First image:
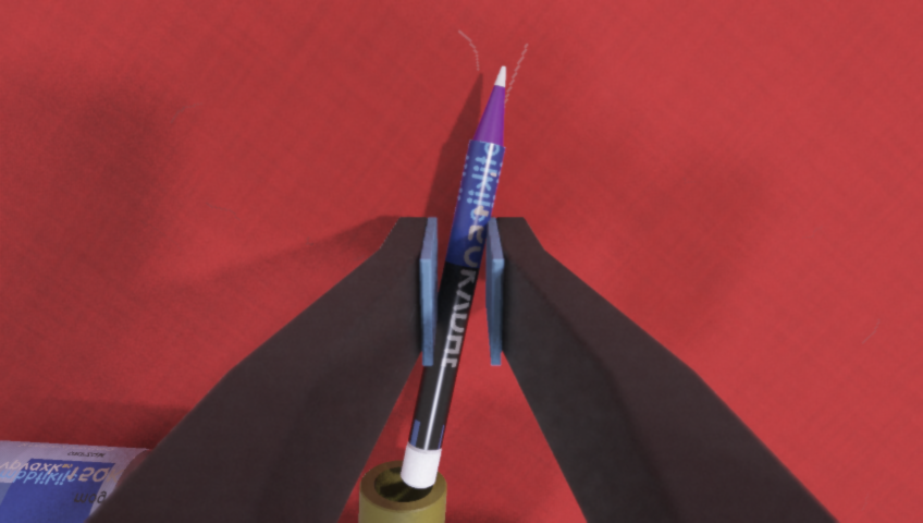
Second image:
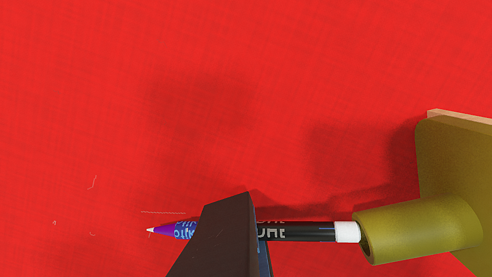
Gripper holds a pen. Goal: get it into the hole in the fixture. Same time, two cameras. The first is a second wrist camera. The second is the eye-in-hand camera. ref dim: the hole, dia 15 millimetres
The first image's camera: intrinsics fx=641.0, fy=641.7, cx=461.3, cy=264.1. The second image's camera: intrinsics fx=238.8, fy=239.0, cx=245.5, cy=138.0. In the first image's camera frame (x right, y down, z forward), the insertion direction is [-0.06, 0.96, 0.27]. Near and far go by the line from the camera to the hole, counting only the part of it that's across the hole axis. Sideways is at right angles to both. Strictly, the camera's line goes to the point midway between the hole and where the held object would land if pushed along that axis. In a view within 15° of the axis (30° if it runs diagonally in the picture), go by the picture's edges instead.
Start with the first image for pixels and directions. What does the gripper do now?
Swing the pen's rear end 8° left and 8° towards the camera, pivoting on its leading end. Move the pen 3 mm left. Then guide it straight in.
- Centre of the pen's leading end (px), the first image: (417, 481)
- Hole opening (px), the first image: (403, 483)
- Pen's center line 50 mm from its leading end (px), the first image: (456, 290)
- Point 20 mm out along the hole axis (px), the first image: (406, 412)
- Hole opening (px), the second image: (361, 237)
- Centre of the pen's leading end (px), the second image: (358, 231)
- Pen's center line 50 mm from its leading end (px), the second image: (247, 230)
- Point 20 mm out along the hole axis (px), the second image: (316, 246)
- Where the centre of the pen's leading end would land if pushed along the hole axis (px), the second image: (360, 231)
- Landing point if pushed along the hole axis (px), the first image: (416, 484)
